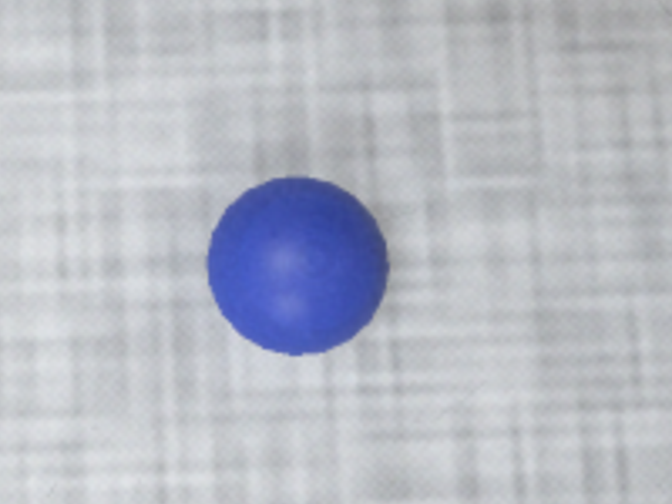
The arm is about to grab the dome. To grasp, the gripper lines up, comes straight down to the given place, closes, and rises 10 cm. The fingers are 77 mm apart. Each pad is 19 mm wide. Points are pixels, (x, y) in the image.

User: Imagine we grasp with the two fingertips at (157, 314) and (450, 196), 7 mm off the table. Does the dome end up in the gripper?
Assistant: Yes.
